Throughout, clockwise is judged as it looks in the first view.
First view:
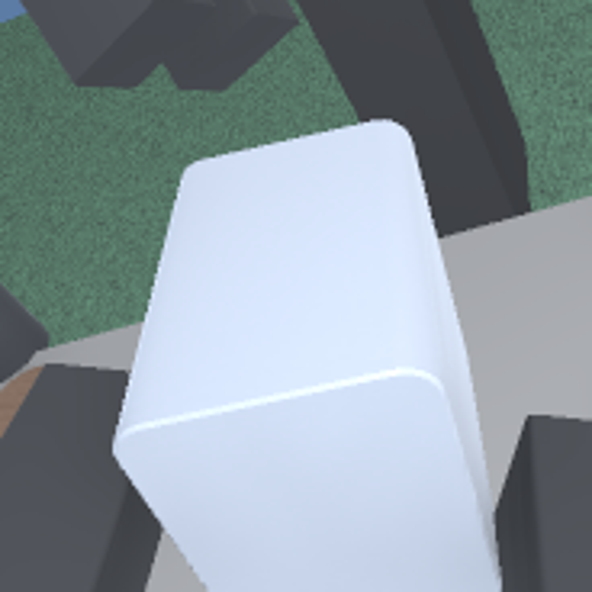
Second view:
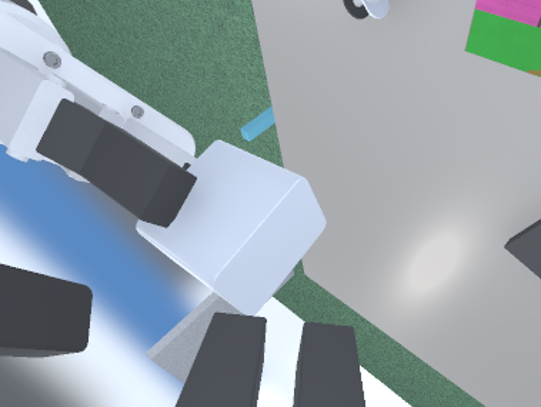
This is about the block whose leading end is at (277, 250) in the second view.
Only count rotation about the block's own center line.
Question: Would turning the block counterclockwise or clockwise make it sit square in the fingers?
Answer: Clockwise
